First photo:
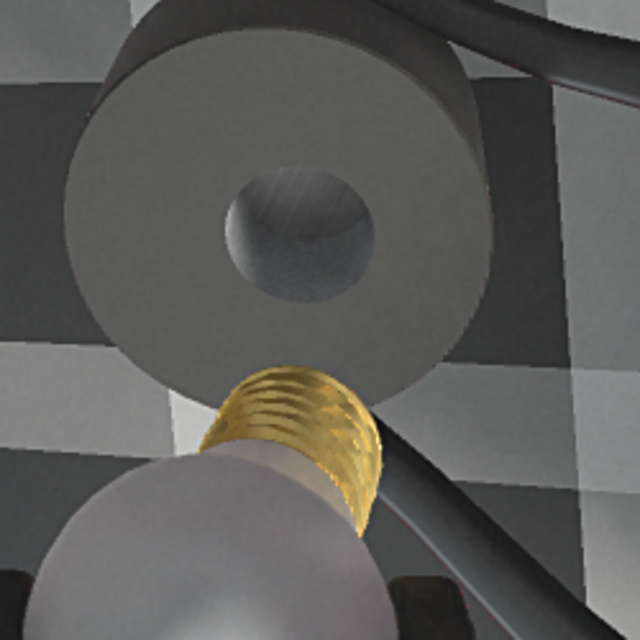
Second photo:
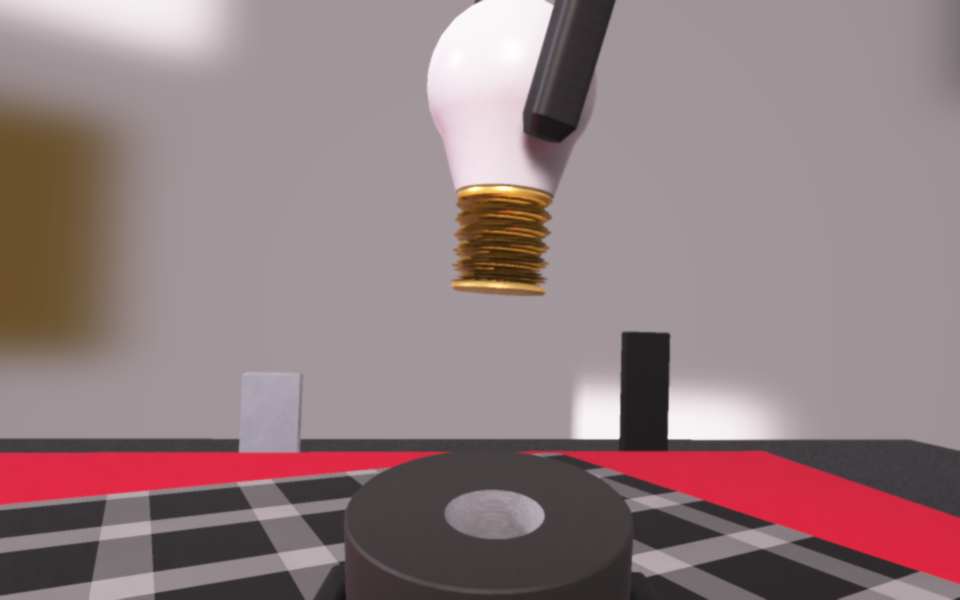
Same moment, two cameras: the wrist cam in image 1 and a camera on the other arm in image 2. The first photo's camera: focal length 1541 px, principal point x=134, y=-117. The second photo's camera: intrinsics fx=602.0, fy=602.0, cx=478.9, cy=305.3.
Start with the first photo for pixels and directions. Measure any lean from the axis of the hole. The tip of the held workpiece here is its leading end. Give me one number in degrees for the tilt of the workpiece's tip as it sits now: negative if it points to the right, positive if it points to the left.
-9°
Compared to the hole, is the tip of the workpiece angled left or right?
Right.
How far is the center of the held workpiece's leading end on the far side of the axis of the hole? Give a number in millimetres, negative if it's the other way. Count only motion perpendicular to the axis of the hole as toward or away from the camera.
1
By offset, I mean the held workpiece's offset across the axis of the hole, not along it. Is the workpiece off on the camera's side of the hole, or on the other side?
the other side
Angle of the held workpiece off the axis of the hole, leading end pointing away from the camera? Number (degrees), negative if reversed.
6
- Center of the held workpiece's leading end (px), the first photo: x=299, y=441
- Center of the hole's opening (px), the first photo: x=299, y=235
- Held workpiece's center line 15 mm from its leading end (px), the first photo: x=259, y=537
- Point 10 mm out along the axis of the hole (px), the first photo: x=293, y=282
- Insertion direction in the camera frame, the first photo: [0.16, -0.24, 0.96]
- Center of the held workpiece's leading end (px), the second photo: x=498, y=292
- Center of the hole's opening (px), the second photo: x=494, y=512
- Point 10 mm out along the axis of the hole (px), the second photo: x=495, y=450
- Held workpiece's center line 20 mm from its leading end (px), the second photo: x=507, y=153
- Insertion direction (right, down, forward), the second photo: [-0.01, 0.99, 0.15]
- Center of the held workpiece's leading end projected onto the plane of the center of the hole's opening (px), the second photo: x=494, y=519
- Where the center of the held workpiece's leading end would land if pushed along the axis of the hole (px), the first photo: x=319, y=244
